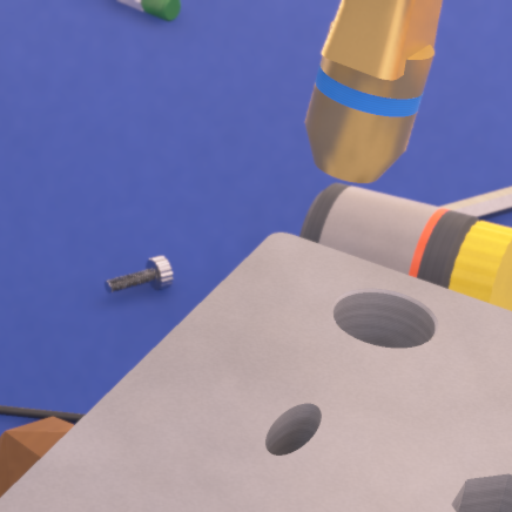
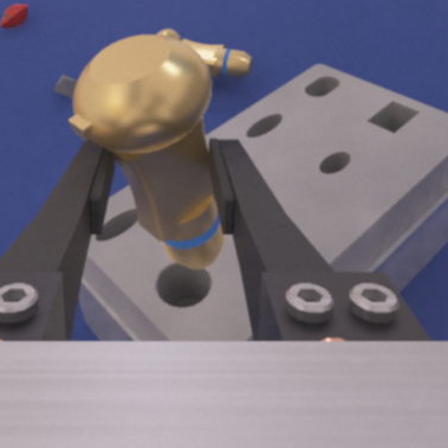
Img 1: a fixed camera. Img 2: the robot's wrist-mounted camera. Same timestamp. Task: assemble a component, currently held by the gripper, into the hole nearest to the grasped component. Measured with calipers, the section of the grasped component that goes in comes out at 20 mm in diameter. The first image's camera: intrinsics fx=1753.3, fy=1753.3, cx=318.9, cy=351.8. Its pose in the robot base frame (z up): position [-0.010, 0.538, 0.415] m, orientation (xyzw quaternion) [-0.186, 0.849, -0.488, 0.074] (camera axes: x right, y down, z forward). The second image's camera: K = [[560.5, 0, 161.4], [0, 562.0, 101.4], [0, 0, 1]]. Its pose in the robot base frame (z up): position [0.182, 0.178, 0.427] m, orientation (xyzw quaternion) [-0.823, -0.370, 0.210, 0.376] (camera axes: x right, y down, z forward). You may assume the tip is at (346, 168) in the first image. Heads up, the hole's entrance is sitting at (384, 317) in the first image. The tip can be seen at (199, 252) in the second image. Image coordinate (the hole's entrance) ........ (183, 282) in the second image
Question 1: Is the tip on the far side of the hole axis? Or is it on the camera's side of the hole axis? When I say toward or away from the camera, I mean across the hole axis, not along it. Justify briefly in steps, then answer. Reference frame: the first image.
The first image: tip at (346, 168), hole at (384, 317)
The second image: tip at (199, 252), hole at (183, 282)
Let g be the gap along the axis, d the offset away from the first image's camera, and s the offset to the right in the first image
s ≈ -13.0 mm
In the first image it looks 26.5 mm out along the axis: 0.85 g + 0.52 d + 0.01 s = 26.5
In the second image it looks 8.2 mm out along the axis: 0.62 g - 0.59 d + 0.52 s = 8.2
Solving: g = 28.5 mm, d = 4.6 mm
Answer: Far side

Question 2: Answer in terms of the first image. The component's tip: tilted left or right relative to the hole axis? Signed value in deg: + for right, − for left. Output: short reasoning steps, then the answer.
Tip at (346, 168)
30 mm back along its center line: (387, 21)
If it were straight, that would be at (372, 23)
The difference has a component of 13.8 px right
At about 5.45 px/mm, that's 13.8 / 5.45 = 2.5 mm
Its rear end leans asin(2.5 / 30) = 5° that way, so its tip points left
Answer: -5

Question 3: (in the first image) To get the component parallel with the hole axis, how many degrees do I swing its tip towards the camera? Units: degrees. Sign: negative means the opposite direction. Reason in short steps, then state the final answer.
If it were straight, the component would be seen about 63° from end-on
It's seen about 69° from end-on
Its rear end leans 69 - 63 = 6° away from the camera, so its tip points towards the camera
Answer: -6

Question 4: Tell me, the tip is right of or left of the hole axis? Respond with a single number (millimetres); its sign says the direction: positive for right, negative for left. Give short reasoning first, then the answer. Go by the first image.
Tip at (346, 168), hole at (384, 317)
Gap along the axis ≈ 28.4 mm
Pushed straight in, it lands at (323, 293)
Its miss has a component of 65.0 px left
Scale that way ≈ 5.01 px/mm
Offset = 65.0 / 5.01 = 13.0 mm
Answer: -13.0
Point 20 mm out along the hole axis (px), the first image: (402, 230)
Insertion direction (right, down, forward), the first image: [-0.15, 0.83, 0.54]
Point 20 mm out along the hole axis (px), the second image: (177, 246)
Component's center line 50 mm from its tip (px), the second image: (158, 139)
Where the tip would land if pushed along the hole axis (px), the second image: (207, 306)

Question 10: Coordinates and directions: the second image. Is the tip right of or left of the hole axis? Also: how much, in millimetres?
Right, 7.1 mm
